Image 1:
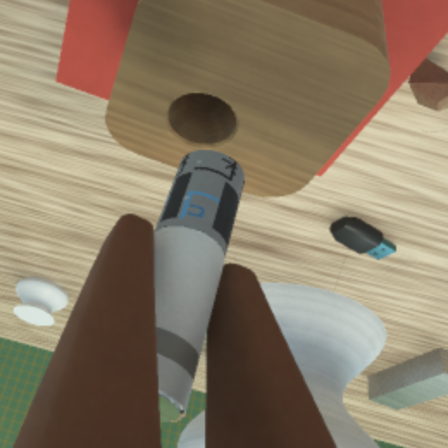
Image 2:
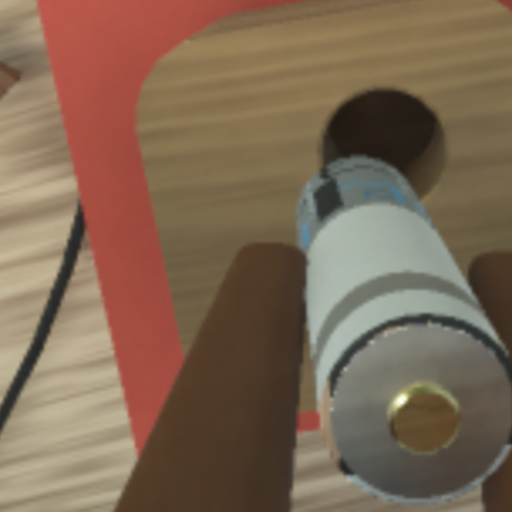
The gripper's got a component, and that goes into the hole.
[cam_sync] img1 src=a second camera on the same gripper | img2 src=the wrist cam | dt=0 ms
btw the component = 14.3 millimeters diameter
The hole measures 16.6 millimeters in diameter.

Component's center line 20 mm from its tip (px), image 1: (188, 247)
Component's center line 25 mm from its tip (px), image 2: (381, 289)
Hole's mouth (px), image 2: (384, 151)
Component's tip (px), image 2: (356, 216)
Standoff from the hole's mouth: 17 mm
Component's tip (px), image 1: (212, 173)
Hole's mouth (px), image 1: (201, 121)
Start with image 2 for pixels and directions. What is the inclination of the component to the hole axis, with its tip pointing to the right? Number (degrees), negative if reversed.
-6
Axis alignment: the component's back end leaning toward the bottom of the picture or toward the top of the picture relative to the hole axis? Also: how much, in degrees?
0°
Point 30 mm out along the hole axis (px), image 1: (178, 222)
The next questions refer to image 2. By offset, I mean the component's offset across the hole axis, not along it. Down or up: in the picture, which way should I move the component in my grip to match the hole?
up
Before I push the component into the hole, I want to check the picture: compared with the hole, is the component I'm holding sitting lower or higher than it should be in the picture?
lower
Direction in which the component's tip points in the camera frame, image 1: [0.29, -0.70, 0.65]
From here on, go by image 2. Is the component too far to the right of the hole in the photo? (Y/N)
N
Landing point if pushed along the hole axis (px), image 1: (222, 118)
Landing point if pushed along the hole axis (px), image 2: (357, 180)
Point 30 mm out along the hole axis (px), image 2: (390, 213)
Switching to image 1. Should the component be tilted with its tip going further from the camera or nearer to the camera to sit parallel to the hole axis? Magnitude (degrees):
2° nearer
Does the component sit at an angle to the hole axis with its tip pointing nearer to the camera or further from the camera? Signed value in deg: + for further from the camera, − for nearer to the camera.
2
